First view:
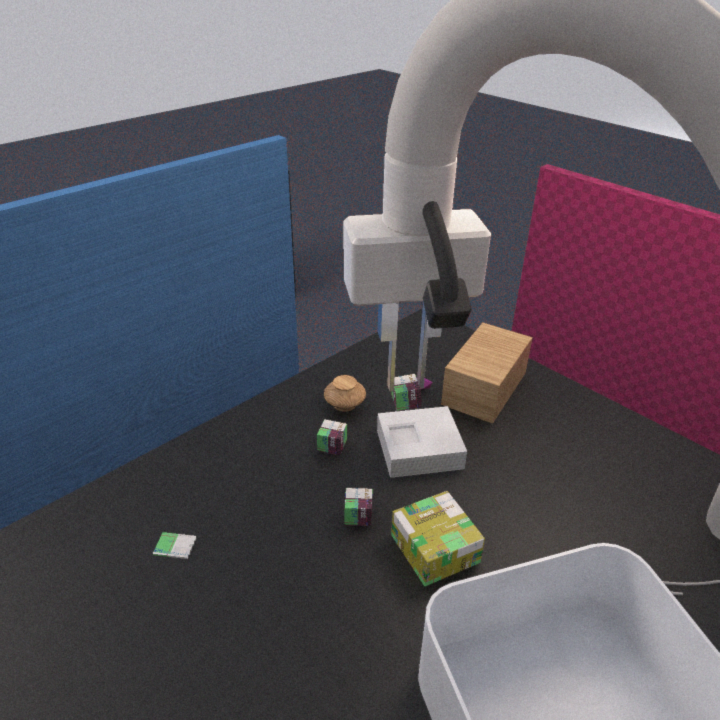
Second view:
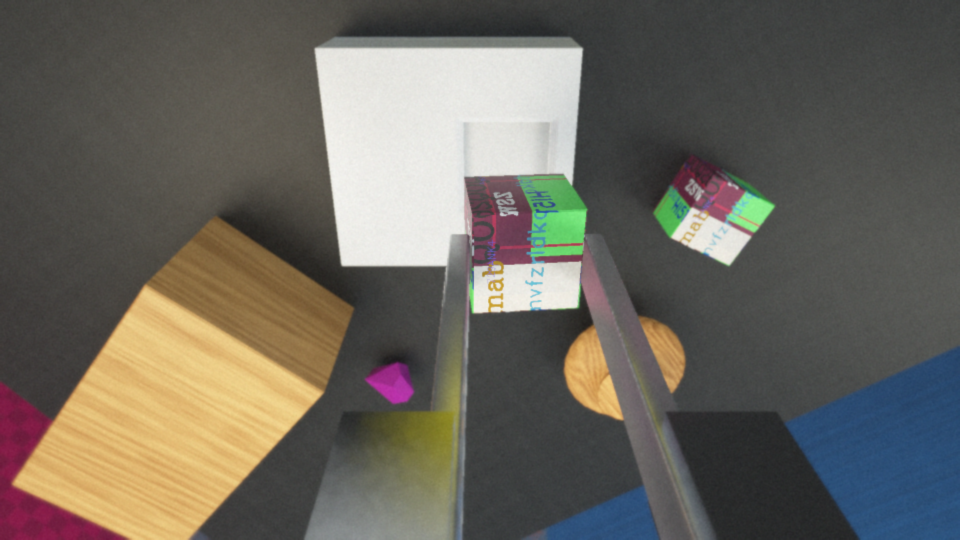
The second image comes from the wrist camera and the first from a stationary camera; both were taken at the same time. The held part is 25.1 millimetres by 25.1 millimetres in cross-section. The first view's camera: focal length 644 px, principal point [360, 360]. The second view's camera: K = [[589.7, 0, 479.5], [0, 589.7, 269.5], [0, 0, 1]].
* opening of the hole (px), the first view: [404, 433]
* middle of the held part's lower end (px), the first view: [406, 401]
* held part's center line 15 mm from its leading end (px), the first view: [405, 390]
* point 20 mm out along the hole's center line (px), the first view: [405, 418]
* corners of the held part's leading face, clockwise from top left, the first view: [391, 396], [415, 392], [421, 407], [397, 412]
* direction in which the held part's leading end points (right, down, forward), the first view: [0.09, 0.80, 0.59]
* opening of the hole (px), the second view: [506, 166]
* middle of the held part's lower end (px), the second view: [512, 220]
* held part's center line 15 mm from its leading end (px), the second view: [521, 246]
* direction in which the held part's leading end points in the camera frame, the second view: [-0.10, -0.48, 0.87]
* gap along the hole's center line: 41.8 mm
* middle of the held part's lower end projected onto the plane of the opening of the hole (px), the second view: [506, 169]
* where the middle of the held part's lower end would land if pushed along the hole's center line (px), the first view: [404, 432]

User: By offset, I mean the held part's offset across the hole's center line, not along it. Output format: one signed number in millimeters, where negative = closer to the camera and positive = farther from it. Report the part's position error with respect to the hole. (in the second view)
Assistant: 0.8

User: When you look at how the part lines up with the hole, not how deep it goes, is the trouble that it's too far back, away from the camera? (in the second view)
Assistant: Yes

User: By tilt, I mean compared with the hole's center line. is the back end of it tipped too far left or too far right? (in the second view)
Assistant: right

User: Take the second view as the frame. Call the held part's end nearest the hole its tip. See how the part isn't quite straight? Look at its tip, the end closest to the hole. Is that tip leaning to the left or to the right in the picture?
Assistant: Left

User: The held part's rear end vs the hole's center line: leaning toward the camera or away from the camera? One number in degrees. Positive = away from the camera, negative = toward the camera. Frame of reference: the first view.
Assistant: -1
